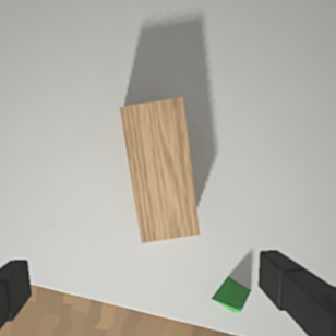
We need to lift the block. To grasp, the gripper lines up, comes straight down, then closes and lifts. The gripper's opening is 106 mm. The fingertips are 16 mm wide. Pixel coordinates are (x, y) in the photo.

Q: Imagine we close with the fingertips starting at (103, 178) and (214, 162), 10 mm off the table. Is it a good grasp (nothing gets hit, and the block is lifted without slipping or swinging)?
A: Yes
